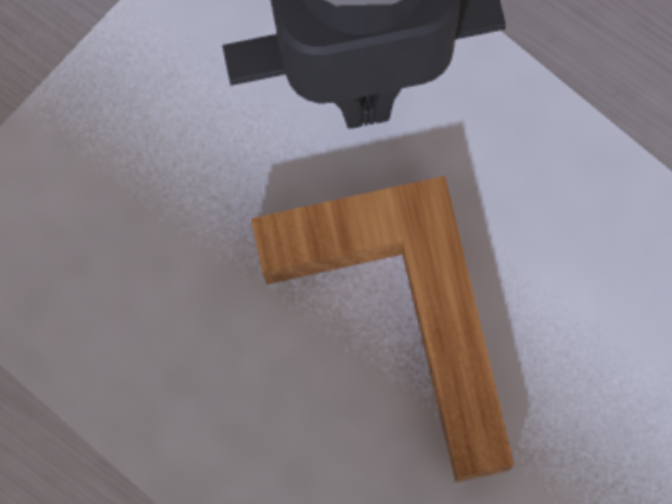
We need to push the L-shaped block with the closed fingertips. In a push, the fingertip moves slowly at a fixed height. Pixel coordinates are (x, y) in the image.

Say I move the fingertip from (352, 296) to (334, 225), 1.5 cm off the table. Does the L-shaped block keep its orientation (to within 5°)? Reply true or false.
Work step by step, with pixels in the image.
In the image, it goes mostly up.
The center of mass is at (410, 299).
The push's line passes left of the center of mass.
Pushing up, left of the center of mass, turns it clockwise.
Answer: false
